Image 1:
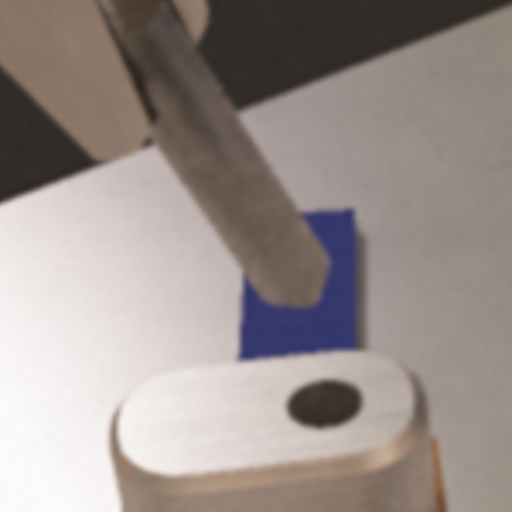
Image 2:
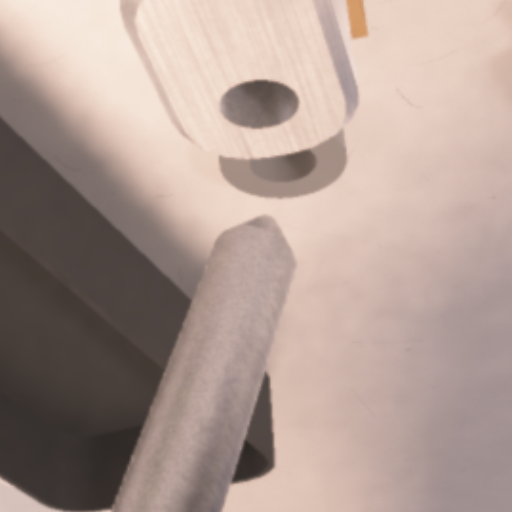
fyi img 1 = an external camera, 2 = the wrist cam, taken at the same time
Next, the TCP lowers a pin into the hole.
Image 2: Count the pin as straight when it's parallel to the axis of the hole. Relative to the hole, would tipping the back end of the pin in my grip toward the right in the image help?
Yes
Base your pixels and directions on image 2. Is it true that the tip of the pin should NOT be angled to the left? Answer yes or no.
no
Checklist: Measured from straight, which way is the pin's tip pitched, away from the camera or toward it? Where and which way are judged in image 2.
The tip is pitched 14° away from the camera.
